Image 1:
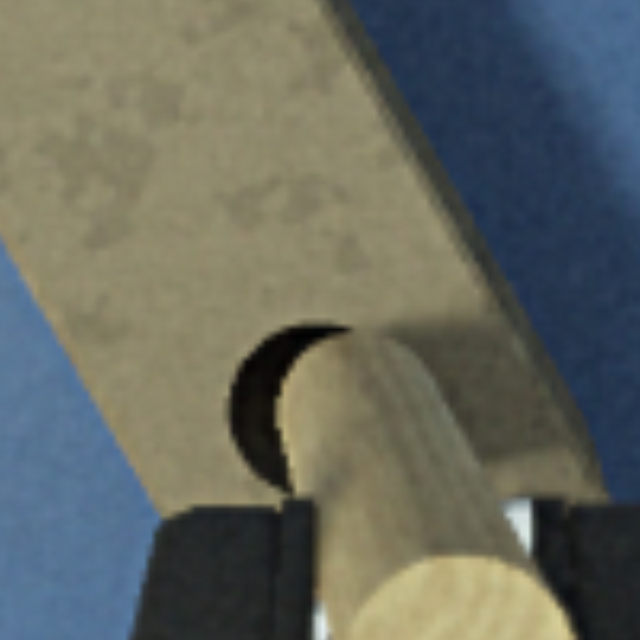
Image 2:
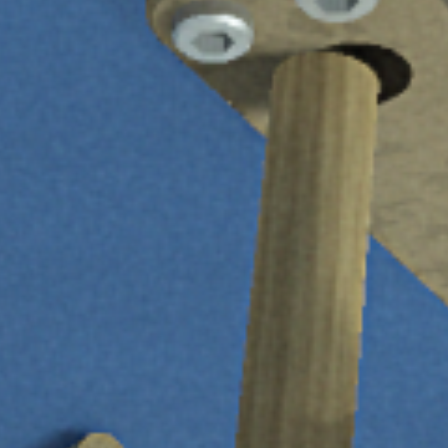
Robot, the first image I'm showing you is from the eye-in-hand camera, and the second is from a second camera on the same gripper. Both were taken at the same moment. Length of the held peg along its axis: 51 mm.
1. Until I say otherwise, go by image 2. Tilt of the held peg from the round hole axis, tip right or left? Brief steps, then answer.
Tip at [325, 82]
20 mm back along its center line: [305, 316]
If it were straight, that would be at [329, 317]
The difference has a component of 24.5 px left
At about 14.03 px/mm, that's 24.5 / 14.03 = 1.7 mm
Its tail end leans asin(1.7 / 20) = 5° that way, so its tip points right
Answer: Right

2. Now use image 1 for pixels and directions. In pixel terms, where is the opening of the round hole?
[316, 410]

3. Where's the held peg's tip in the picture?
[358, 411]

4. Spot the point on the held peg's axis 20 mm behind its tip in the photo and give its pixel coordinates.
[389, 490]

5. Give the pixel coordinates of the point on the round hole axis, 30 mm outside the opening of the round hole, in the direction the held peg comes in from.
[292, 537]

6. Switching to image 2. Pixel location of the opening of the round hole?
[353, 76]

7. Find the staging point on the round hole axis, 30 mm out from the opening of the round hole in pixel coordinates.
[362, 441]

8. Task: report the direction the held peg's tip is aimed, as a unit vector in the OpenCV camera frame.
[0.09, -0.88, 0.46]

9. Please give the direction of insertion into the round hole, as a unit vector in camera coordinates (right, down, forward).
[0.00, -0.88, 0.47]

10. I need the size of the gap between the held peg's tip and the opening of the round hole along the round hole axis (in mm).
0.5

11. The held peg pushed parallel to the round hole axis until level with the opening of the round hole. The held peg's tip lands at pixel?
[325, 76]

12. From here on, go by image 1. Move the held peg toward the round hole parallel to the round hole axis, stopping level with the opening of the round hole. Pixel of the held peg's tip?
[358, 409]
